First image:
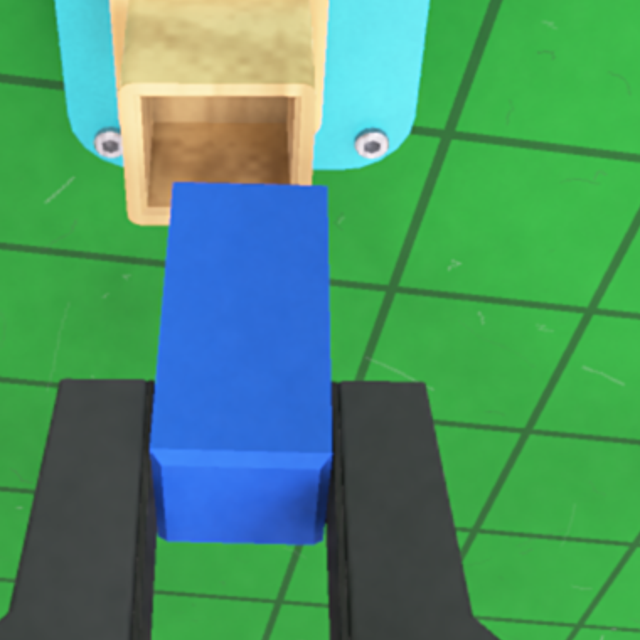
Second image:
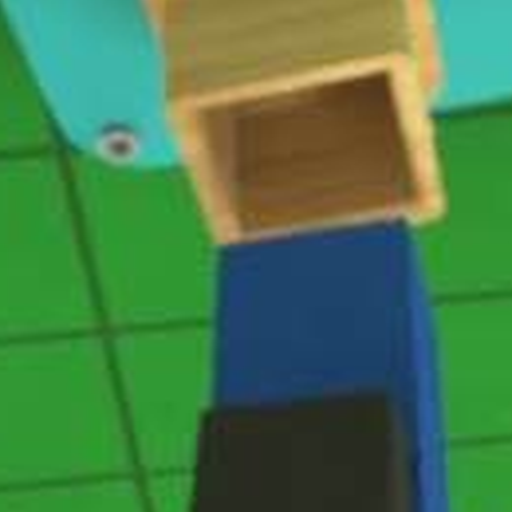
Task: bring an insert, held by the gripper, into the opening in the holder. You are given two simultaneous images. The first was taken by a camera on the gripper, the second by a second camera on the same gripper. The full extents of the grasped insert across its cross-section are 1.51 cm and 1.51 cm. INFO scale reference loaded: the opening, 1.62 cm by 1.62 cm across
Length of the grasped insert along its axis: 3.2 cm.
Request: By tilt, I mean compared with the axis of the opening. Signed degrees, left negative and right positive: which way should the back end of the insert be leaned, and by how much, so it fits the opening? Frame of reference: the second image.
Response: +4°

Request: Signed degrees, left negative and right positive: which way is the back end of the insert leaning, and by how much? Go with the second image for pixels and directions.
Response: -4°

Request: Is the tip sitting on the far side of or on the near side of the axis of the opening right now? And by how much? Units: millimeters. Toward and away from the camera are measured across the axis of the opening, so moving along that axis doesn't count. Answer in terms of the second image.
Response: 3.3 mm to the far side

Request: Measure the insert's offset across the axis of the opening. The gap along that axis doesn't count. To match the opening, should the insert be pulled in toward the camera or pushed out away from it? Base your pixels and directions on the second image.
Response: Pulled in

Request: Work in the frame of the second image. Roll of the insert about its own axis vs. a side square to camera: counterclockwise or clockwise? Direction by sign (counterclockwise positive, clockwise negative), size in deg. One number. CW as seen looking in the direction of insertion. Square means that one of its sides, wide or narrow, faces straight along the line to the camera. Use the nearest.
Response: 11

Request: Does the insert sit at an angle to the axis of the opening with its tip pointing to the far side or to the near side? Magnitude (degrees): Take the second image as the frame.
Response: 1° to the far side

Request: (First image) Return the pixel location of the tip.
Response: [249, 227]

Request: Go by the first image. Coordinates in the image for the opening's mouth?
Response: [218, 157]

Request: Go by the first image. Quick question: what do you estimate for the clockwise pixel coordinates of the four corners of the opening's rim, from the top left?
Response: [139, 99], [295, 100], [290, 211], [146, 211]

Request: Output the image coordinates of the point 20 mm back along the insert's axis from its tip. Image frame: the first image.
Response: [244, 390]

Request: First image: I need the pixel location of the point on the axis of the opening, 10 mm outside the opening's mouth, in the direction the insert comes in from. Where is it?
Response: [217, 223]

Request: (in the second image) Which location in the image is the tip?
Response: [331, 283]

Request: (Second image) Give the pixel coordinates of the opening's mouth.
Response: [311, 162]

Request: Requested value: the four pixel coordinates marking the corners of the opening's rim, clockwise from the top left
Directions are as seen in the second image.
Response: [193, 115], [388, 74], [420, 205], [241, 241]

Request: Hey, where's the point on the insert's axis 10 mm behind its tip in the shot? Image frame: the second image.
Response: [332, 379]

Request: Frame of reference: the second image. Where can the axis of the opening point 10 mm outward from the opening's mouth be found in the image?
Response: [320, 251]

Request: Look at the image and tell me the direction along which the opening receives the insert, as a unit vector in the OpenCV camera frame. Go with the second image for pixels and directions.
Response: [-0.09, -0.76, 0.64]

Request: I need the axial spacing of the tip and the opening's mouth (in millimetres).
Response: 10.7

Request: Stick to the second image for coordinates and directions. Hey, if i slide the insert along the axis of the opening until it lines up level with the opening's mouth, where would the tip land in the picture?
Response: [320, 188]

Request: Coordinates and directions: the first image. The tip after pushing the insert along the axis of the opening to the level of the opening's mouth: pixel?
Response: [249, 156]
